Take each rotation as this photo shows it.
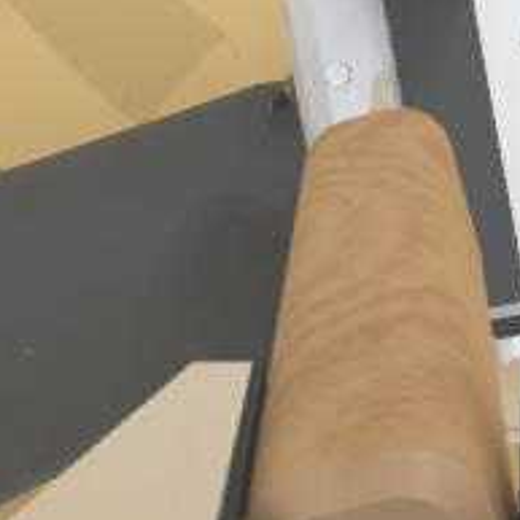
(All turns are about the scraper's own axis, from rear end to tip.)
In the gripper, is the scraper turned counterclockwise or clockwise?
counterclockwise
